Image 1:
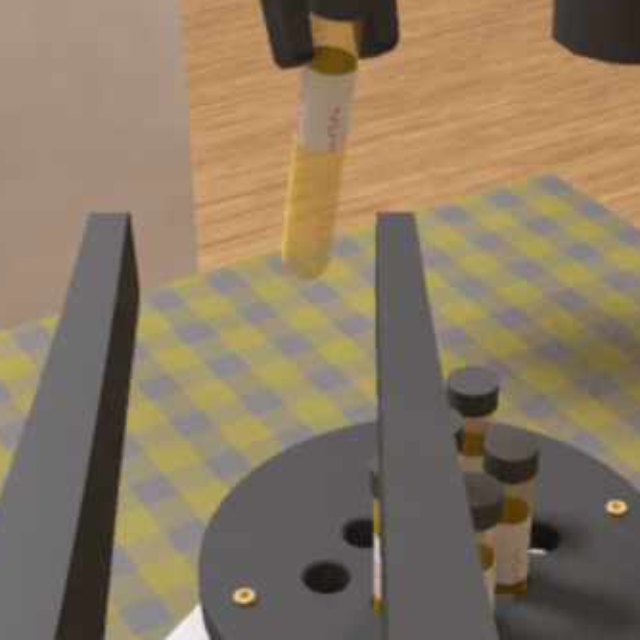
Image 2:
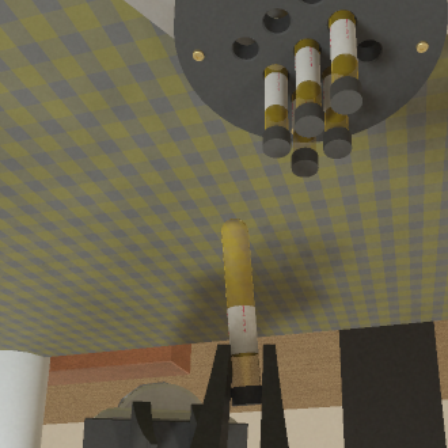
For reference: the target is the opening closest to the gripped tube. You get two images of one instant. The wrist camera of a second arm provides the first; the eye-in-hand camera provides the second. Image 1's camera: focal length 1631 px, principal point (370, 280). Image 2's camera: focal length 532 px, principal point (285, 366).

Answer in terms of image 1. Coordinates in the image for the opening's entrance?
(327, 576)

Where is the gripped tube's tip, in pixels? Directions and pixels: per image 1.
(303, 273)

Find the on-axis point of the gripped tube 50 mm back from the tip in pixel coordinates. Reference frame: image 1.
(334, 26)

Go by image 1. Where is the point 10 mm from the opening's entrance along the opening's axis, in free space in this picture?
(326, 536)

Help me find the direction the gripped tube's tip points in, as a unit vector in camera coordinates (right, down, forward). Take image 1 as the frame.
[-0.12, 0.77, 0.63]

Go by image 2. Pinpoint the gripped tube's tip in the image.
(234, 219)

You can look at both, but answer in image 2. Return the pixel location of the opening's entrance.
(245, 49)

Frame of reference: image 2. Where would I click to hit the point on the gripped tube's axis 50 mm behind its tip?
(246, 374)

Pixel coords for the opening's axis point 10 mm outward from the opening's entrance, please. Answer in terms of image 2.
(245, 71)

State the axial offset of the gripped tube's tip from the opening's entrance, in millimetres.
69.6 mm

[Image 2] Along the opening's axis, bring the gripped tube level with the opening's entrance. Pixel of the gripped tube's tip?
(237, 49)

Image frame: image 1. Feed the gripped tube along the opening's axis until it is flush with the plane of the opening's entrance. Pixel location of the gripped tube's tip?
(312, 578)

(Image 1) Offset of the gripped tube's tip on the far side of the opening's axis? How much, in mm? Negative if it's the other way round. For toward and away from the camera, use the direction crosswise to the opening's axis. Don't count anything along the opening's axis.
-0.7

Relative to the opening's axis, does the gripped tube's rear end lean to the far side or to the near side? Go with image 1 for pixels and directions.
Near side

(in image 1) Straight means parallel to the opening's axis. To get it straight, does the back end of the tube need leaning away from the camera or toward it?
Away from the camera

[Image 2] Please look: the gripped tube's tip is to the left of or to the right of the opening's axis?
Left

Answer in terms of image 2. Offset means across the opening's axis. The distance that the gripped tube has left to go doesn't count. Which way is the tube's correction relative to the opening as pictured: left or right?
Right
